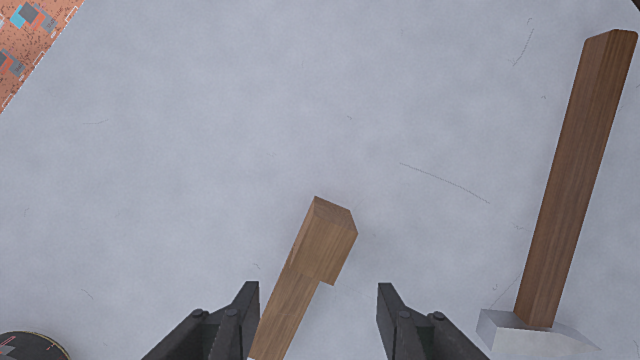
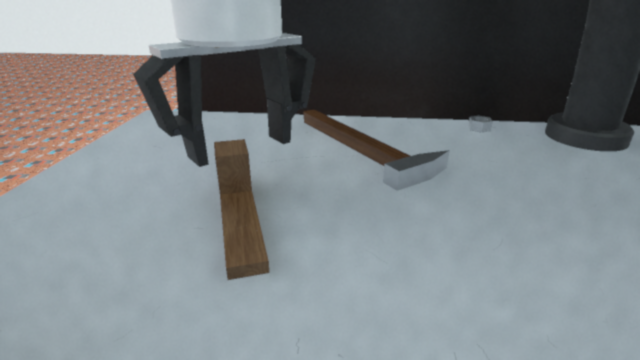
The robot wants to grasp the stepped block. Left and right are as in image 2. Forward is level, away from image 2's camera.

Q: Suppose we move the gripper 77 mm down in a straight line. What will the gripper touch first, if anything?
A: The table
